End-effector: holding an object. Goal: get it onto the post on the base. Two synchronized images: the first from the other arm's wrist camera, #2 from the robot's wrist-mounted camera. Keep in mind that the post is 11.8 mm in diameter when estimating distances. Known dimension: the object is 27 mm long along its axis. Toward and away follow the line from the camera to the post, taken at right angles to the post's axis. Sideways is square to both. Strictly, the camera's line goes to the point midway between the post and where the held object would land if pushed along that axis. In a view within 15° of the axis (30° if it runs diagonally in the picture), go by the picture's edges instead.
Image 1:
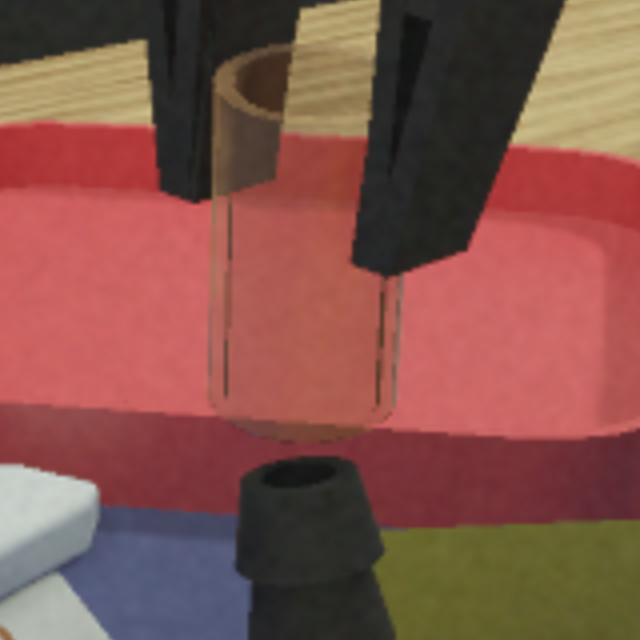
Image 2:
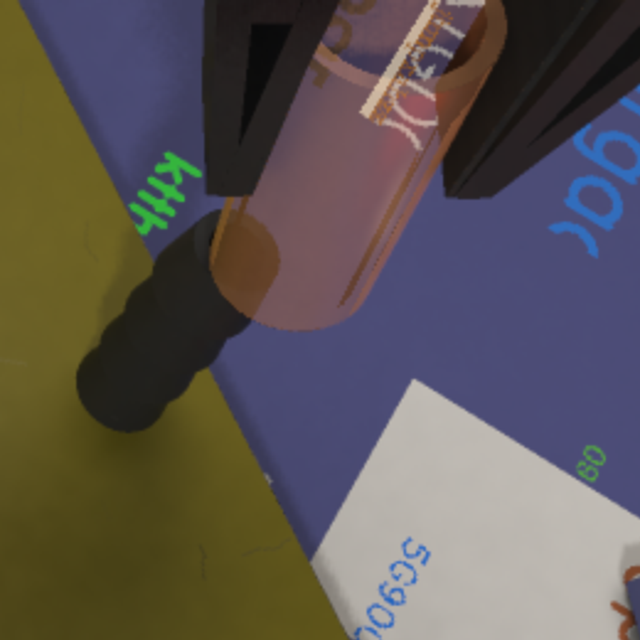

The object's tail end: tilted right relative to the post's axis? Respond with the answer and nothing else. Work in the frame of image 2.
no
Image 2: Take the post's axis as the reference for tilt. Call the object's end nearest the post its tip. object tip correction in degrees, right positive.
-14
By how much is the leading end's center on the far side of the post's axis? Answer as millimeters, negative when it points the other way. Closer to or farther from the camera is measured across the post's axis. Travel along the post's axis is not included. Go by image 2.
-2
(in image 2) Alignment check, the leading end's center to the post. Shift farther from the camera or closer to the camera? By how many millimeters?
farther, 2 mm
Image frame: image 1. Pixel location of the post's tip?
x=298, y=475
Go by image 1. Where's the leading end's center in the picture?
x=301, y=396
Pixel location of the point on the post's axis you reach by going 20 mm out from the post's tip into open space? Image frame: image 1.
x=265, y=225
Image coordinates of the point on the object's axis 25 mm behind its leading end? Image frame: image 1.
x=314, y=103
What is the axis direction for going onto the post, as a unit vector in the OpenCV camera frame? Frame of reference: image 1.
[0.16, 0.94, 0.31]
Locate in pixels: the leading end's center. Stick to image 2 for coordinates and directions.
x=290, y=265
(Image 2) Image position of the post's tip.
x=237, y=249
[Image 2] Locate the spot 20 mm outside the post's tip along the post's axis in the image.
x=360, y=102
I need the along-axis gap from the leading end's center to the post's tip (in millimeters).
5 mm
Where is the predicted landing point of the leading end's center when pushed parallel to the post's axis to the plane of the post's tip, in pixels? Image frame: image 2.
x=263, y=293
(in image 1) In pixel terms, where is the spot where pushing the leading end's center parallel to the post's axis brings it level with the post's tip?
x=308, y=453
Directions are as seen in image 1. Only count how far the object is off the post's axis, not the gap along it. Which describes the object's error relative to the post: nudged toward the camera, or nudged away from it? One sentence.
It's nudged away from the camera.
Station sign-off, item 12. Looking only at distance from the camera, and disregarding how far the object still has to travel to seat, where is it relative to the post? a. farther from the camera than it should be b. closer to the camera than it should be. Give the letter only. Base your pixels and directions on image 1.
a
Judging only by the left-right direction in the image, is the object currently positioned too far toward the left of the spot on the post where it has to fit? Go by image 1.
No
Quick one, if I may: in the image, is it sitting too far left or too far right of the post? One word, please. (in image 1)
right
